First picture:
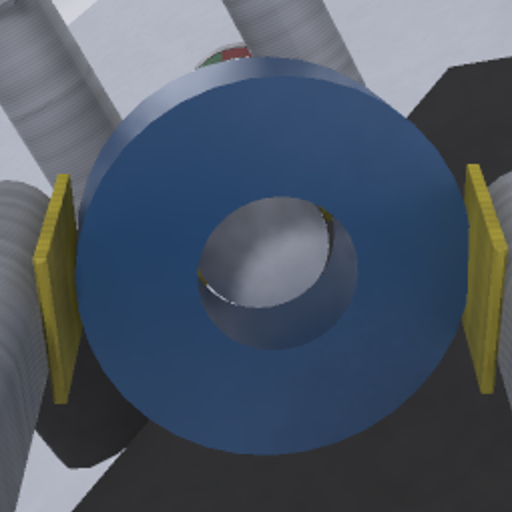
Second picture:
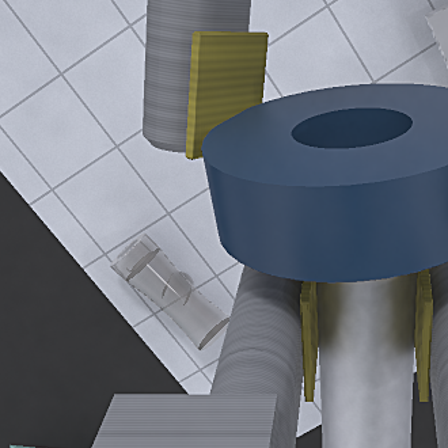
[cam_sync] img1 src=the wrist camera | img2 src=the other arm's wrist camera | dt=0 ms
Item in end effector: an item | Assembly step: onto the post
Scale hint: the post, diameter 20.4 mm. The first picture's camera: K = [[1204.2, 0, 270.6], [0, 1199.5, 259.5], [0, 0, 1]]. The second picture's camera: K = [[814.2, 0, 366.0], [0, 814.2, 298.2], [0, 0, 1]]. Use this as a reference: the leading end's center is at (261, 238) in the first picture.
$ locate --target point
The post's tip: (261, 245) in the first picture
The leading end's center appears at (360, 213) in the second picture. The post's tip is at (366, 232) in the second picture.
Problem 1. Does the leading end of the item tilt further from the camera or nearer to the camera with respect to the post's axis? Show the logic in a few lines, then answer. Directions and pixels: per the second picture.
If it were straight, the item would be seen about 63° from end-on
It's seen about 66° from end-on
Its rear end leans 66 - 63 = 3° further from the camera, so its leading end points nearer to the camera
Answer: nearer

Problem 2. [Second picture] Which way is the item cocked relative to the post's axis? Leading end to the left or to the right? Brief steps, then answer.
Leading end at (360, 213)
10 mm back along its center line: (355, 163)
If it were straight, that would be at (360, 163)
The difference has a component of 4.8 px to the left
At about 5.51 px/mm, that's 4.8 / 5.51 = 0.9 mm
Its rear end leans asin(0.9 / 10) = 5° that way, so its leading end points to the right
Answer: right
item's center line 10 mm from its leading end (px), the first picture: (271, 259)
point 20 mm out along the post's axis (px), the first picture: (267, 290)
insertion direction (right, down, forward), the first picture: [-0.04, -0.31, 0.95]
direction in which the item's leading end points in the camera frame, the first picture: [-0.14, -0.31, 0.94]
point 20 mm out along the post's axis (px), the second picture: (366, 135)
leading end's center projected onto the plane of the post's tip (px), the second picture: (360, 239)
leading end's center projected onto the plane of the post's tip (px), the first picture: (260, 227)
